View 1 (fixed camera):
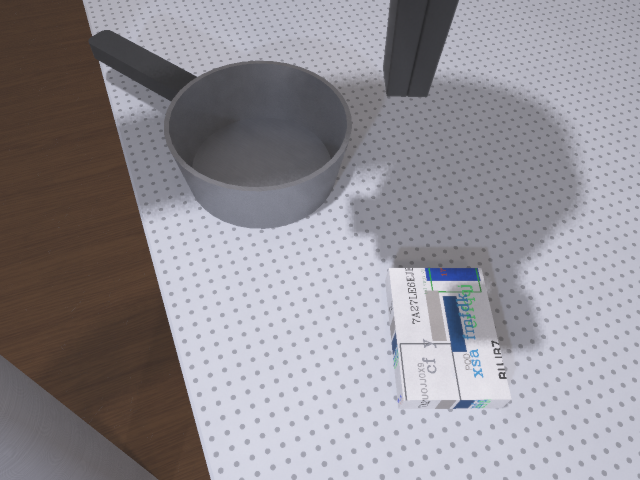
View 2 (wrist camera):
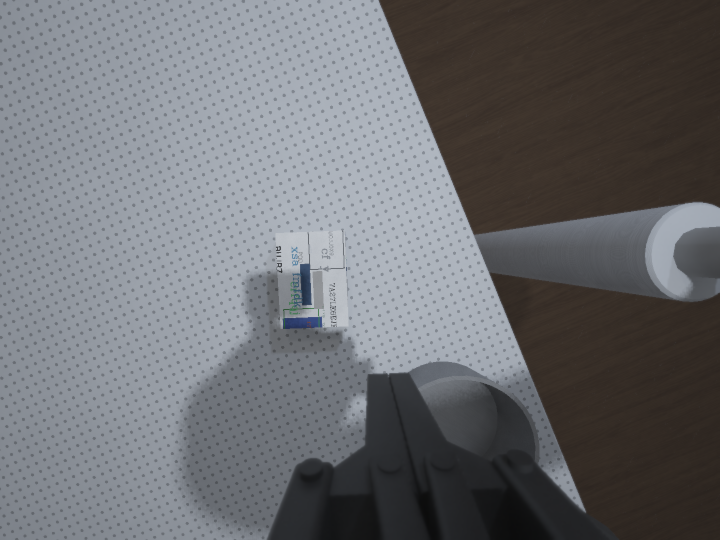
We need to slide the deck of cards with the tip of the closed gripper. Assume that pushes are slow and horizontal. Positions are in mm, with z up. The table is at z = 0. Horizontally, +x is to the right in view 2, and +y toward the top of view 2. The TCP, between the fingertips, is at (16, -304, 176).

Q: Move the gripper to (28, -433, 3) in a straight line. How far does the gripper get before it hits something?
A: About 156 mm
